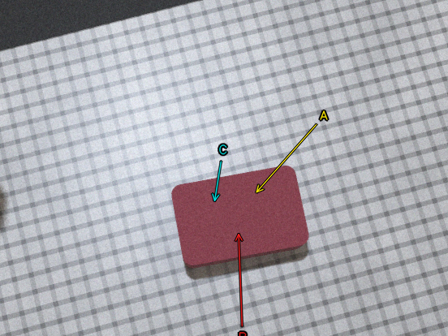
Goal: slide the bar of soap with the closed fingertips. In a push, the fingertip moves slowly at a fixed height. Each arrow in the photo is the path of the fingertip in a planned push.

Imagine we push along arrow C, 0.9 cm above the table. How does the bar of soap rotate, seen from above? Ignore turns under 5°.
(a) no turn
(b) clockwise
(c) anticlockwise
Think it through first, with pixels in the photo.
The push goes from (221, 161) to (214, 200).
In the photo, it goes mostly down.
The center of mass is at (238, 217).
The push's line passes left of the center of mass.
Pushing down, left of the center of mass, turns it counterclockwise.
Answer: c
